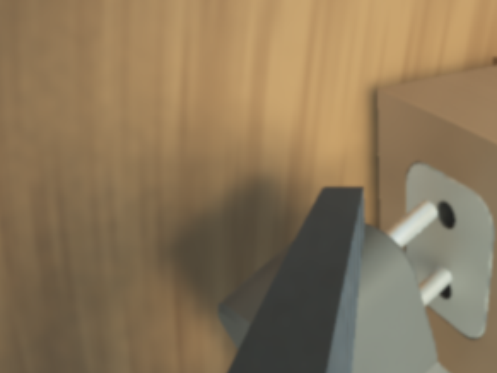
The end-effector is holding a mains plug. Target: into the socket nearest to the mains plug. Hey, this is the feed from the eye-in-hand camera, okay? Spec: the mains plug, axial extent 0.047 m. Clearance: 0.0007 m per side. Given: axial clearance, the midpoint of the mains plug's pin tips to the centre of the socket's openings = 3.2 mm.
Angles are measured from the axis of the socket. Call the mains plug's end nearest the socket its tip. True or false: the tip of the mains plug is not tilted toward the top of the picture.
False

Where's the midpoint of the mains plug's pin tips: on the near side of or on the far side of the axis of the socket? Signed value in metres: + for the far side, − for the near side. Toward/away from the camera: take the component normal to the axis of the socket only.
-0.004

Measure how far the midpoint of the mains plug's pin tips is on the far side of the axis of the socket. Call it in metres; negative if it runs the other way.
-0.004

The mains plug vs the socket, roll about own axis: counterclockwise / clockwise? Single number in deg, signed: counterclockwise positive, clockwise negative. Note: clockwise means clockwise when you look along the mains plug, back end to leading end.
+0.6
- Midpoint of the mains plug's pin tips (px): [438, 241]
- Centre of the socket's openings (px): [444, 252]
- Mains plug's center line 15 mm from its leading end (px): [391, 284]
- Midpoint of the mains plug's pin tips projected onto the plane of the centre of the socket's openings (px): [450, 237]
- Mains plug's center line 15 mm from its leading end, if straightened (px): [380, 264]
